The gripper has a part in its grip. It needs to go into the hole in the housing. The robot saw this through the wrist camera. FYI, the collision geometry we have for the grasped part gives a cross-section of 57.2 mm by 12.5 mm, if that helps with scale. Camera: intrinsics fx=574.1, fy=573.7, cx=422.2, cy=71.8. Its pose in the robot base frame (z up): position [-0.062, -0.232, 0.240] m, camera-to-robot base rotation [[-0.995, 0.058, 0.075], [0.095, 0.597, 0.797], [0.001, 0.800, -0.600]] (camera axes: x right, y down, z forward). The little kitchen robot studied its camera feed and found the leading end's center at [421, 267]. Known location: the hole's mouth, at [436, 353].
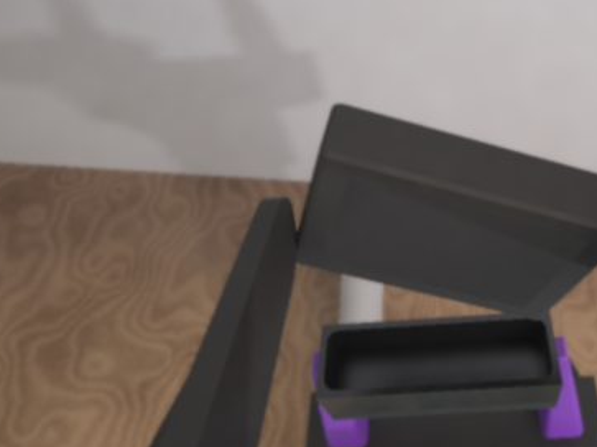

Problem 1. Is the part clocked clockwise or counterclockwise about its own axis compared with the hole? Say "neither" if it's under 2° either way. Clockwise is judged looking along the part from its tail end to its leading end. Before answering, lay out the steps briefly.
Across its leading end, its midline runs from [299, 237] to [536, 295]
Matched to the hole, that would run from [296, 254] to [534, 279]
So it's rolled about 8° clockwise
Answer: Clockwise
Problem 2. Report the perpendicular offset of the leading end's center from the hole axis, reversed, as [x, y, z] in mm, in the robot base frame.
[-0.3, -0.7, 6.4]
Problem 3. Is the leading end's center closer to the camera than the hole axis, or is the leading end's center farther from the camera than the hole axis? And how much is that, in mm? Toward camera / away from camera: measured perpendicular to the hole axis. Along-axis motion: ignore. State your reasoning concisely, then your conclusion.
Leading end at [421, 267], hole at [436, 353]
Gap along the axis ≈ 38.4 mm
Pushed straight in, it lands at [434, 328]
Its miss has a component of 24.5 px farther from the camera
Scale that way ≈ 3.88 px/mm
Offset = 24.5 / 3.88 = 6.3 mm
Answer: 6.3 mm farther
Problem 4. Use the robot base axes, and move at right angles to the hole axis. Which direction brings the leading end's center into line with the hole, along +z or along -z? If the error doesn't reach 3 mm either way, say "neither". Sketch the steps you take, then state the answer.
Move right ≈ -1.2 mm, along [-0.97, 0.02, -0.23]
Move farther from the camera ≈ -6.3 mm, along [0.23, 0.10, -0.97]
z: -1.2 × -0.23 + -6.3 × -0.97 = 6.4 mm
Answer: +z
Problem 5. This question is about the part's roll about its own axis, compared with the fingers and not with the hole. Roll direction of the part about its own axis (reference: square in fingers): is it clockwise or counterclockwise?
Clockwise
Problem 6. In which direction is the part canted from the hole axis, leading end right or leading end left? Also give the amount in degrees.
21° left
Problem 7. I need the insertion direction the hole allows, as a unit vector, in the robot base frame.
[0.00, 0.99, 0.11]
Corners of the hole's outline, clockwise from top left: [327, 331], [544, 317], [554, 377], [322, 391]
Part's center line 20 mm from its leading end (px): [449, 223]
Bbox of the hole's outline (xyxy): [322, 317, 554, 391]
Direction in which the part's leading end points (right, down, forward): [-0.28, 0.68, 0.68]
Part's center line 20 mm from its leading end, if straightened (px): [411, 224]
